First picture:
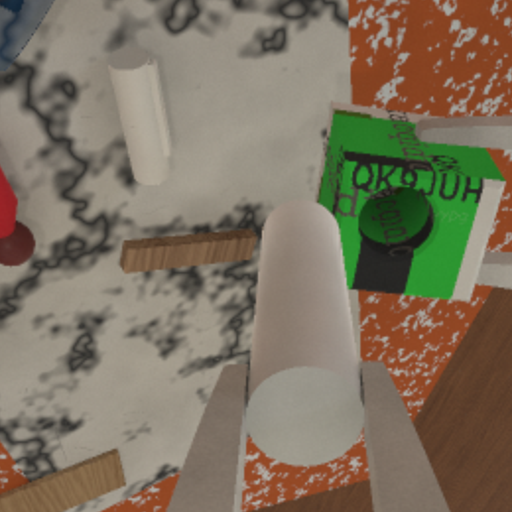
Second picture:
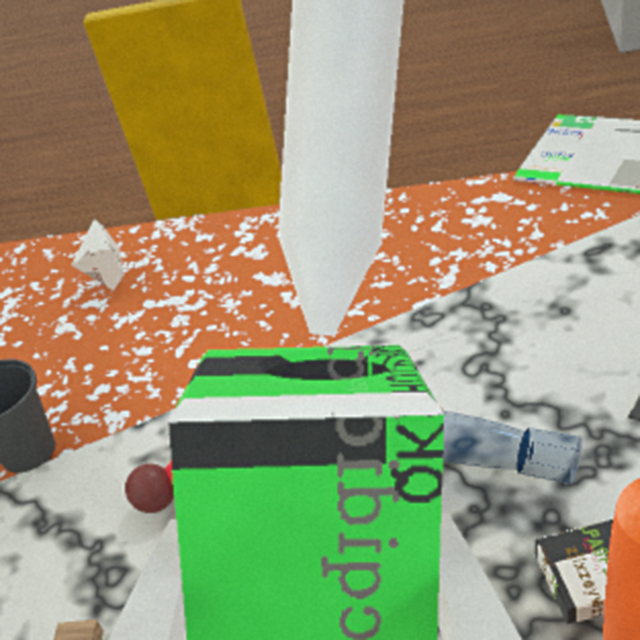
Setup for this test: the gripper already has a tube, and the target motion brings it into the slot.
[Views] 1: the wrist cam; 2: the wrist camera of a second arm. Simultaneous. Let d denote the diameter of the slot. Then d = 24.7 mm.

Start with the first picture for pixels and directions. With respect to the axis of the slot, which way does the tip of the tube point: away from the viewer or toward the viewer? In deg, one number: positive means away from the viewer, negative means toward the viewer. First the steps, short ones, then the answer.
Tip at (300, 213)
50 mm back along its center line: (302, 278)
If it were straight, that would be at (310, 296)
The difference has a component of 18.7 px toward the viewer
At about 3.3 px/mm, that's 18.7 / 3.3 = 5.7 mm
Its rear end leans asin(5.7 / 50) = 7° that way, so its tip points away from the viewer
So: 7

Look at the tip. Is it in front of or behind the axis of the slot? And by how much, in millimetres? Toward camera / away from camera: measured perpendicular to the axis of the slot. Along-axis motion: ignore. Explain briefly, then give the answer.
The first picture: tip at (300, 213), slot at (396, 223)
The second picture: tip at (322, 333), slot at (327, 364)
Let g be the gap along the axis, d the offset away from the first picture's camera, and s the offset to the right in the first picture
s ≈ -29.0 mm
In the first picture it looks -12.6 mm out along the axis: 0.47 g + 0.88 d + 0.1 s = -12.6
In the second picture it looks 7.0 mm out along the axis: 0.98 g - 0.08 d - 0.19 s = 7.0
Solving: g = 0.6 mm, d = -11.3 mm
So: 11.3 mm in front

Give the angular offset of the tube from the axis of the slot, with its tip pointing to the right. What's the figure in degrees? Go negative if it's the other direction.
1
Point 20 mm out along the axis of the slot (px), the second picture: (325, 258)
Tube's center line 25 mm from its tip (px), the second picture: (331, 219)
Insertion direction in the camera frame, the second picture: [0.02, 0.94, 0.35]
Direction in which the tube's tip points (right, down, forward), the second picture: [-0.07, 0.95, 0.29]
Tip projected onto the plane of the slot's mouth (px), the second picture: (322, 335)
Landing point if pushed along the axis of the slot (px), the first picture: (300, 212)
